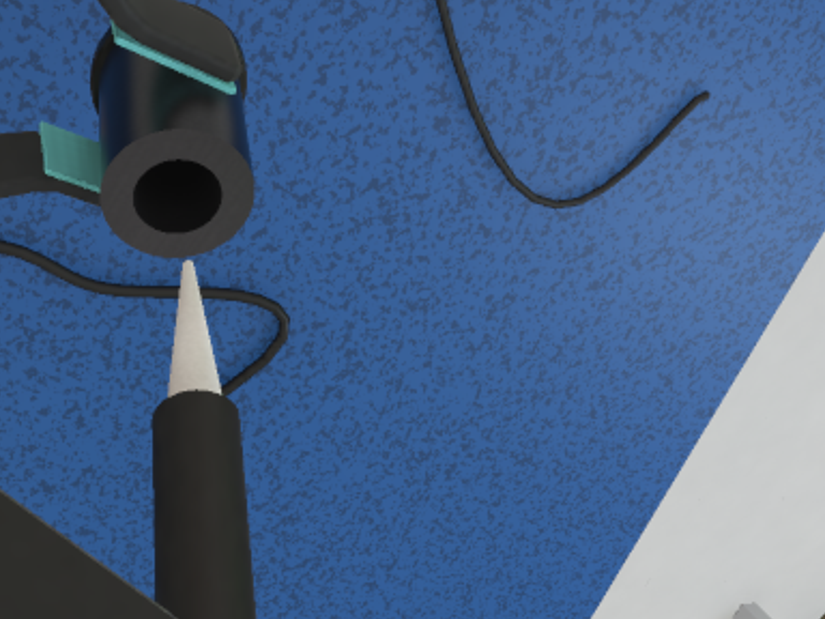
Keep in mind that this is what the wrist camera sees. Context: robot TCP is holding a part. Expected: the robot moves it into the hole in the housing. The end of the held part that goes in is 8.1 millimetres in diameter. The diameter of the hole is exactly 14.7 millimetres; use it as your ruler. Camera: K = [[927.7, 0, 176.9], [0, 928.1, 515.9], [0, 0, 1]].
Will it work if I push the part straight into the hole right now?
Yes. It's lined up and straight, so slide it straight in.
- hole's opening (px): (177, 198)
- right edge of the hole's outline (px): (222, 194)
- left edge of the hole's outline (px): (133, 201)
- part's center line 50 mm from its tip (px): (202, 547)
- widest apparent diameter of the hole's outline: 89 px
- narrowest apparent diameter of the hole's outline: 74 px
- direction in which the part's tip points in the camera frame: [-0.03, -0.84, 0.54]
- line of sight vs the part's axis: 42°
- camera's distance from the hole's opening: 16.0 cm
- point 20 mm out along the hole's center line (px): (184, 284)
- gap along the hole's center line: 17.4 mm
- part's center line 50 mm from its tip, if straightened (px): (210, 547)
